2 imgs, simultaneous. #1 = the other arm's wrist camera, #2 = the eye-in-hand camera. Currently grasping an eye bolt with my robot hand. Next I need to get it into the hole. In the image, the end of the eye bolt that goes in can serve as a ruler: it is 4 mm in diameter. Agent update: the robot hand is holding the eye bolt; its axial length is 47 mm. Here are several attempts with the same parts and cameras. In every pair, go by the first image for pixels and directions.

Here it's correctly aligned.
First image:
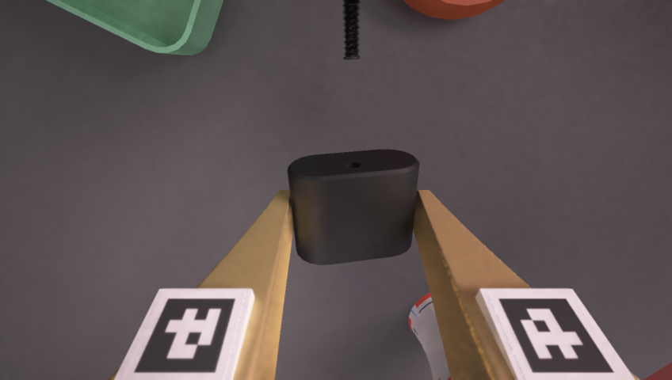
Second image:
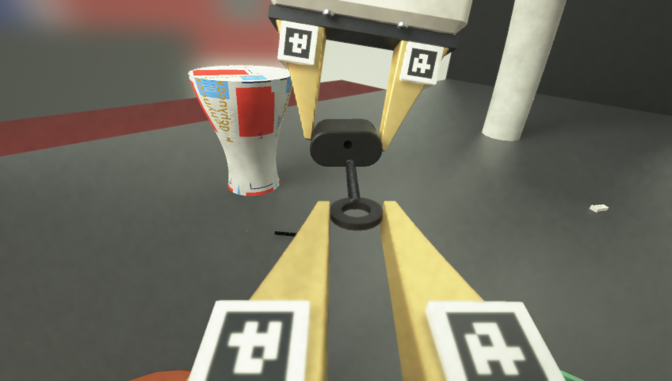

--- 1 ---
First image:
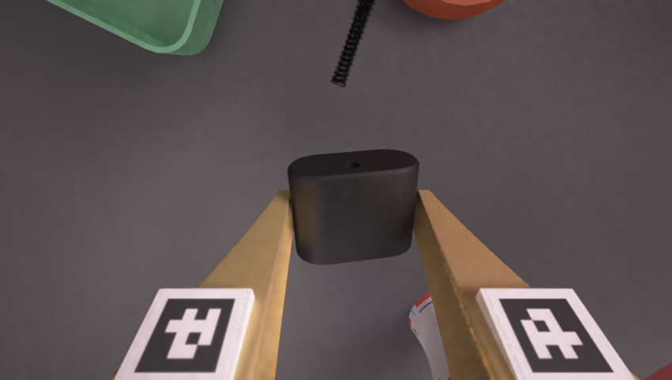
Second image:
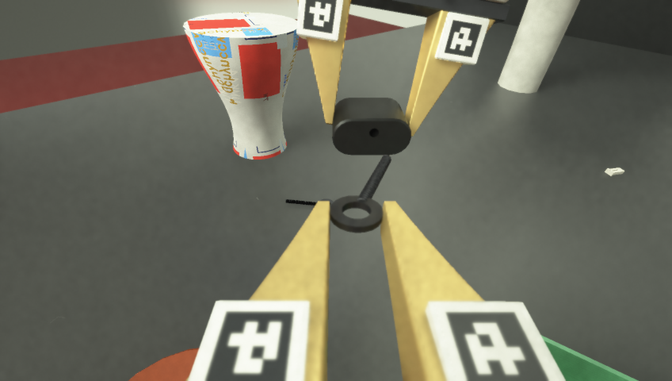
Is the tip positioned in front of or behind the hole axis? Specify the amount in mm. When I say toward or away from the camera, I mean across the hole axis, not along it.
0.9 mm behind
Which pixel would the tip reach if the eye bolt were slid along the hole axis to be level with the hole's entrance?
(340, 164)

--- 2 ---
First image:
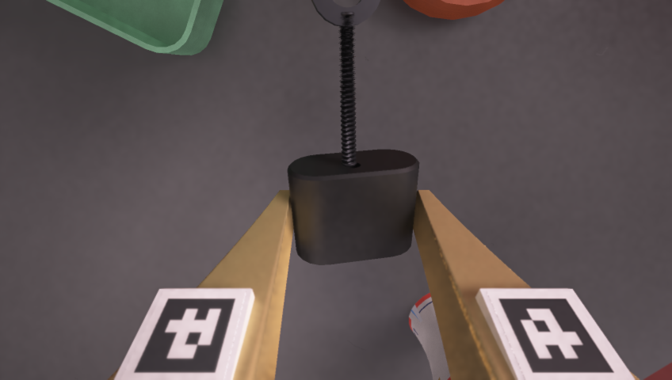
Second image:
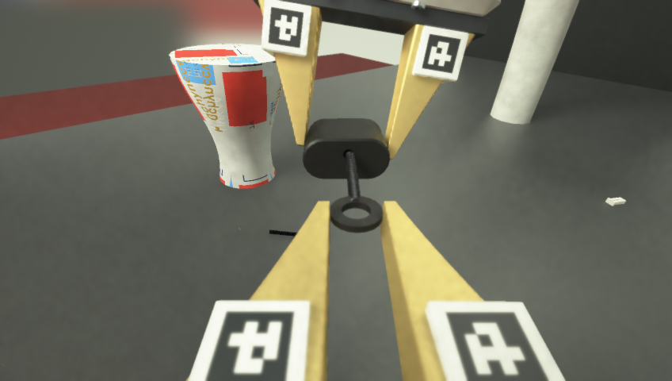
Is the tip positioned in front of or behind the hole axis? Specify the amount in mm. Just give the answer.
0.4 mm behind
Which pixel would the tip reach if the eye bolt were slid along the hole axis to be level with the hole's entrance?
(349, 164)

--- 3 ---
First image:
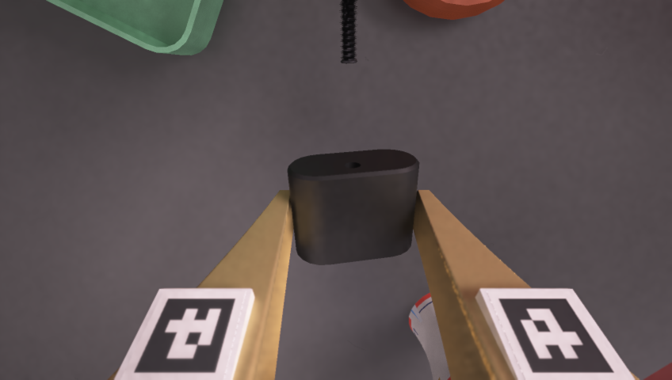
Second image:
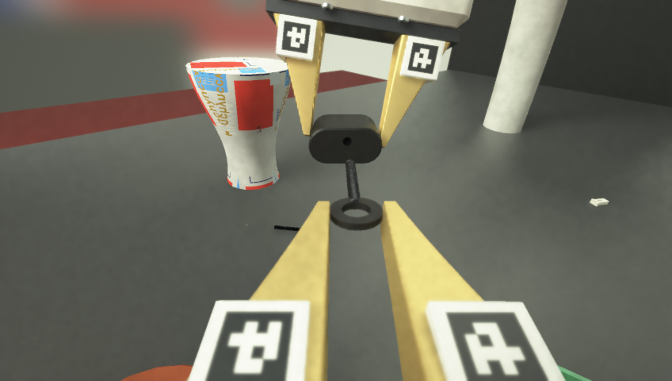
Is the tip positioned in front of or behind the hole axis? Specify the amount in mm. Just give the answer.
1.1 mm behind
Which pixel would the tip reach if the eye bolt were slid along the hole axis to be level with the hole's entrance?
(350, 163)

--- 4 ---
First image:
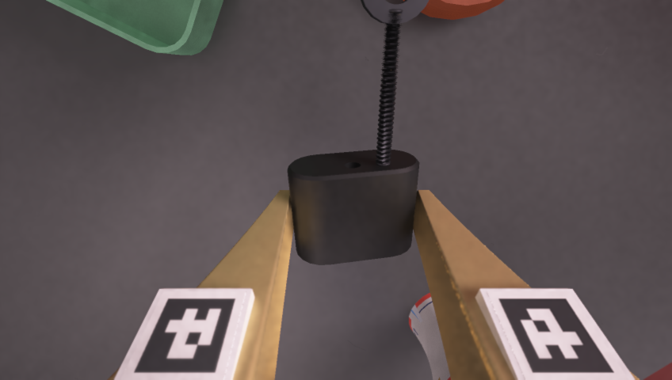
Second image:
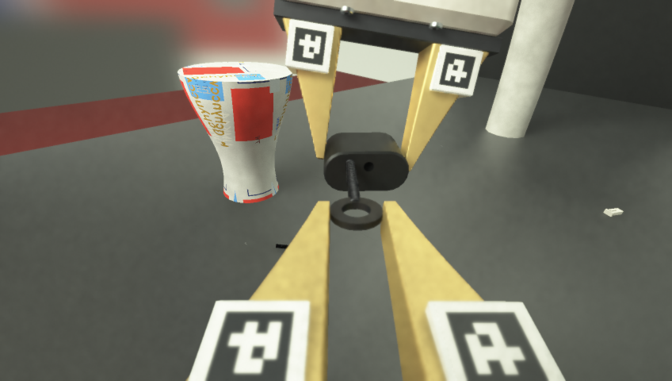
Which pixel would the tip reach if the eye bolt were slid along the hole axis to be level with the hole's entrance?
(382, 164)
